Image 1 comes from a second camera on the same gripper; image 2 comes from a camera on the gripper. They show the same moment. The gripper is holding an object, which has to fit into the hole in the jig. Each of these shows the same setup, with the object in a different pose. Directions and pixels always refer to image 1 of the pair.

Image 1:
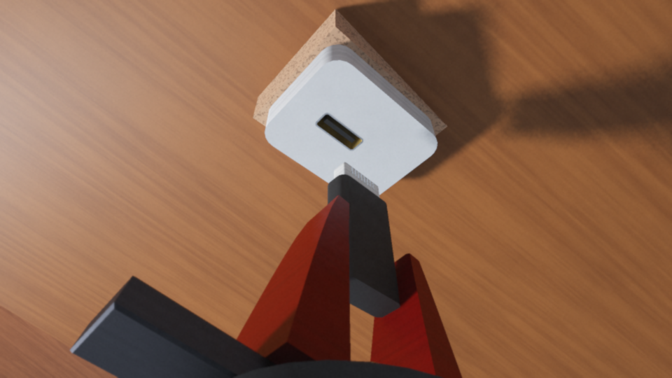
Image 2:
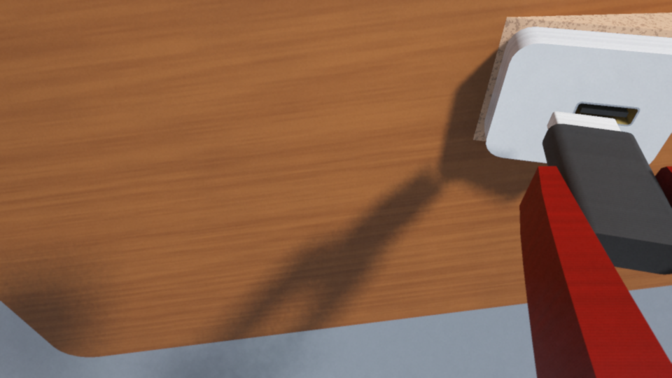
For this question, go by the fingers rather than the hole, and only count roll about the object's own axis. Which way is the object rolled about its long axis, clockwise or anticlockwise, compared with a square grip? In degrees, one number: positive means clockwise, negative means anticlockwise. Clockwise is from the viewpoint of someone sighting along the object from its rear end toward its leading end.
+2
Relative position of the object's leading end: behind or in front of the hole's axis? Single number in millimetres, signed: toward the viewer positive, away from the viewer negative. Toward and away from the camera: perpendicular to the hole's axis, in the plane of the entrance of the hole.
-10.7
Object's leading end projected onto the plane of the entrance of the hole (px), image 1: [355, 155]
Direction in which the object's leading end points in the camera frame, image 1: [-0.01, -0.67, 0.74]

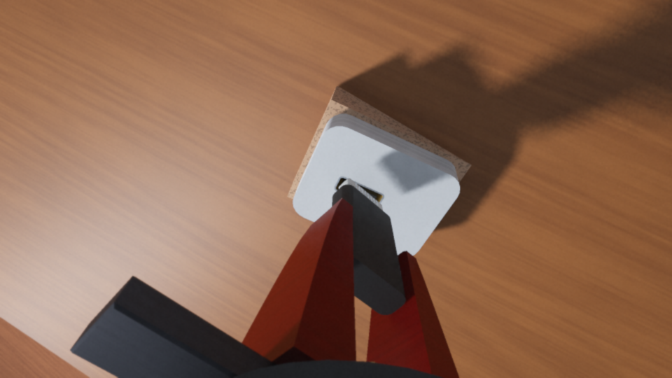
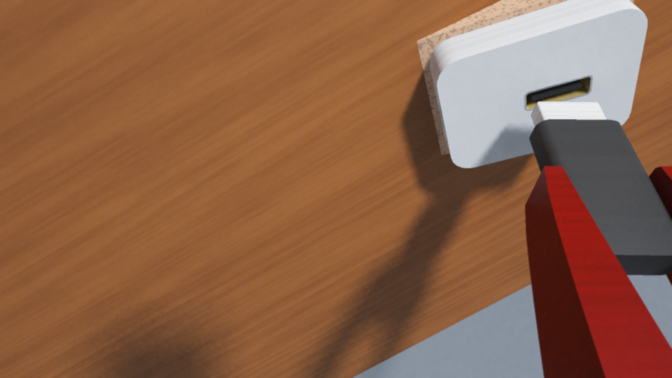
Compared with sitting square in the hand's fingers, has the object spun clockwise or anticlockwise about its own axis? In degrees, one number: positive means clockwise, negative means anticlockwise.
0
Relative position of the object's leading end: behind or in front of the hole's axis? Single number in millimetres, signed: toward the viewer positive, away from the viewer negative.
+1.5
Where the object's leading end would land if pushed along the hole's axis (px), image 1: [361, 189]
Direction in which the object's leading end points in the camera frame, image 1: [0.01, -0.47, 0.88]
